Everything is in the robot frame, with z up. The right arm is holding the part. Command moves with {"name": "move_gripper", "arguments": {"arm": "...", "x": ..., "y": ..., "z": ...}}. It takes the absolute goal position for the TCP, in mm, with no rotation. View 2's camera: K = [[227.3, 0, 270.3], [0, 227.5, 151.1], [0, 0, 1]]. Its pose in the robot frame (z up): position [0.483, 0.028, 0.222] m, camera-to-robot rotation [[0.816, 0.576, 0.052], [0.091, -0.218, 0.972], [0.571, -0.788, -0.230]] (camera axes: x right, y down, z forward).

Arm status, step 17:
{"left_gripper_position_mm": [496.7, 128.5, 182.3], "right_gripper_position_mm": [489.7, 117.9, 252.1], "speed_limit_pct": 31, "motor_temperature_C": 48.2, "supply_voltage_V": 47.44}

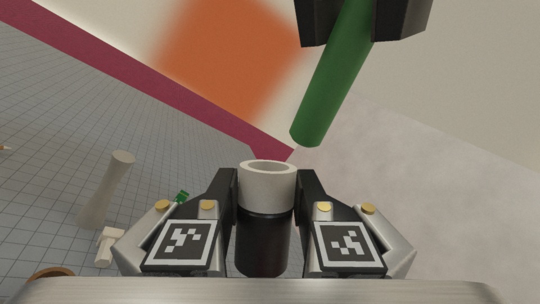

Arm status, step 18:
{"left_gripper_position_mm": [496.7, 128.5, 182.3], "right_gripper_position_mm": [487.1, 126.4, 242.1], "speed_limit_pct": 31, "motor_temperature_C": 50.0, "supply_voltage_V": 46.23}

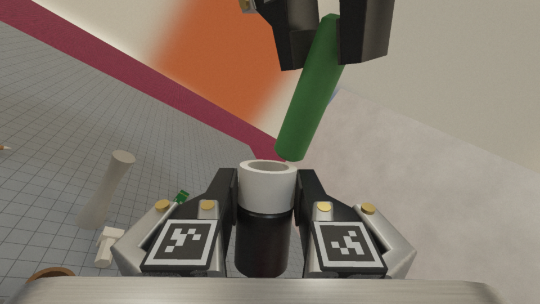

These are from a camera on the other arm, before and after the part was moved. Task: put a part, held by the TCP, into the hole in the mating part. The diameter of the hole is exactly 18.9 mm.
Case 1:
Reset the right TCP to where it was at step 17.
{"name": "move_gripper", "arguments": {"arm": "right", "x": 489.7, "y": 117.9, "z": 252.1}}
